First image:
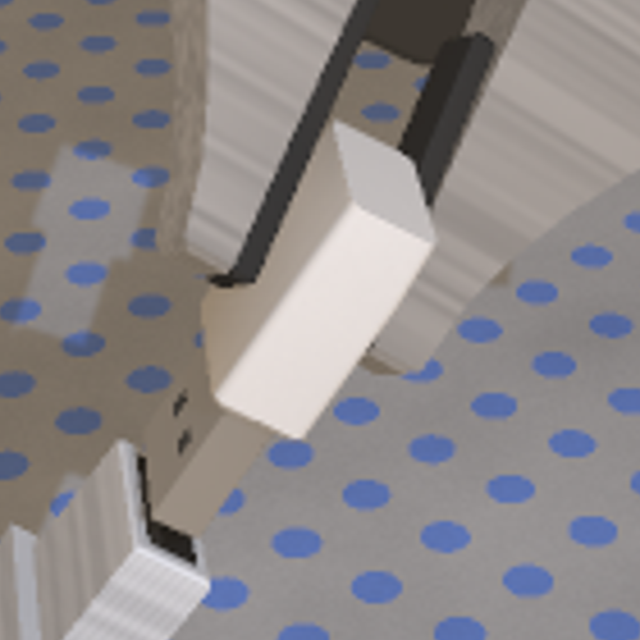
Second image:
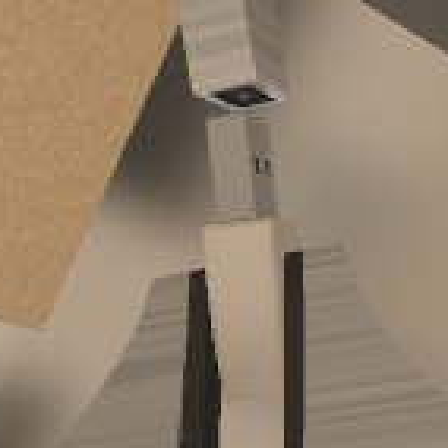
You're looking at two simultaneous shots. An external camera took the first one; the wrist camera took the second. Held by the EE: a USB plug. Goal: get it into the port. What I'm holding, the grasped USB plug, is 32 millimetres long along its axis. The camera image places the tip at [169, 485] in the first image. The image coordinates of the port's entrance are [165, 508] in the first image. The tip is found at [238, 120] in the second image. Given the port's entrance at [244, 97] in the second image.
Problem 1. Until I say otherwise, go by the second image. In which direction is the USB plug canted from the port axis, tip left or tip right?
right

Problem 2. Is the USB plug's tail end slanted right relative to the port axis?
no

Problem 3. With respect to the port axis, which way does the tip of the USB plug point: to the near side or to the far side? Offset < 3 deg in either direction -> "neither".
neither
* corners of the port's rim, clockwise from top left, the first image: [135, 452], [181, 476], [197, 567], [148, 543]
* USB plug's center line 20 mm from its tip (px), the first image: [301, 297]
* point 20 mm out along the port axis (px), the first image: [310, 327]
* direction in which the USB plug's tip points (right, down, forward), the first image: [-0.54, 0.80, 0.27]
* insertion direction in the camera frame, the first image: [-0.59, 0.77, 0.24]
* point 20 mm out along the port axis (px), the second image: [274, 267]
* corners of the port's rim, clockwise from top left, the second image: [208, 94], [248, 85], [277, 100], [240, 108]
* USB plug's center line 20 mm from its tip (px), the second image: [257, 290]
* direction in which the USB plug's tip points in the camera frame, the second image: [-0.11, -0.99, -0.05]
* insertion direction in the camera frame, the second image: [-0.17, -0.98, -0.01]
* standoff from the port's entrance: 2.3 mm
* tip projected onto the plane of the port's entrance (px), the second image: [234, 100]
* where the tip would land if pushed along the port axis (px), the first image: [152, 506]

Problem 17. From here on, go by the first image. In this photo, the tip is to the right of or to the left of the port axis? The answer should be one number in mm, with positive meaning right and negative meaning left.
-1.0

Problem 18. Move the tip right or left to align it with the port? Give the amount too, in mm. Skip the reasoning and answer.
1.0 mm right
